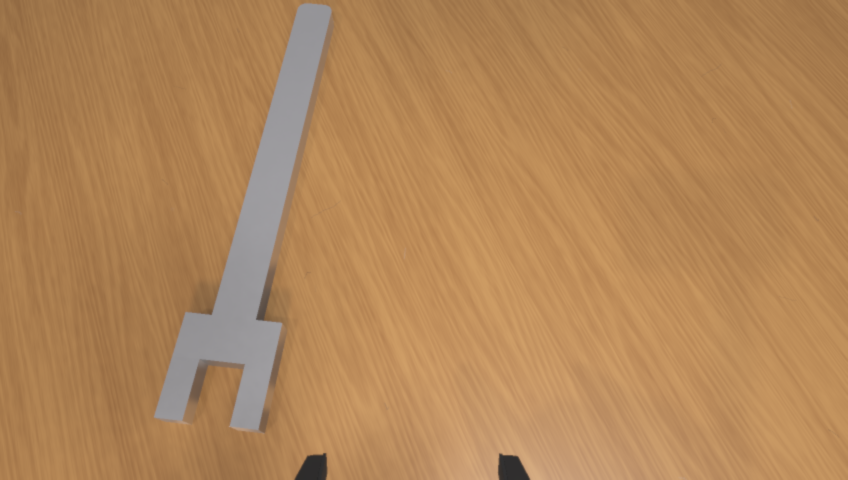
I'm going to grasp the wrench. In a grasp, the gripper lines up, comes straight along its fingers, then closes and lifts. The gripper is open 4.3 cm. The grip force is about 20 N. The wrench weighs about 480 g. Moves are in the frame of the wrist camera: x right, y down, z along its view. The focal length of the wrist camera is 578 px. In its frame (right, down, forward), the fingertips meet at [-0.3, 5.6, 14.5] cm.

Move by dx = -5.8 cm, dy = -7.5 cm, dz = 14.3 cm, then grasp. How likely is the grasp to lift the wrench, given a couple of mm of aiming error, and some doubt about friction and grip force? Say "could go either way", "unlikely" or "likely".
unlikely

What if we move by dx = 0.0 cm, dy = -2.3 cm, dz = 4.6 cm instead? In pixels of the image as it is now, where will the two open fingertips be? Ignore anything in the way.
[350, 339] and [480, 340]

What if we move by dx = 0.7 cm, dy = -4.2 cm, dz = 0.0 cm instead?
[354, 293] and [525, 294]

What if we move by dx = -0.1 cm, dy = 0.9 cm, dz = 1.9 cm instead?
[336, 469] and [487, 469]

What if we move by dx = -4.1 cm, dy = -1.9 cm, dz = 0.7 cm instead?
[176, 380] and [339, 380]

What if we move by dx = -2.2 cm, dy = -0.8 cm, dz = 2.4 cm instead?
[266, 404] and [413, 405]

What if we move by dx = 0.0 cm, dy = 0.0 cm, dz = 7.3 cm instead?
[359, 387] and [473, 388]
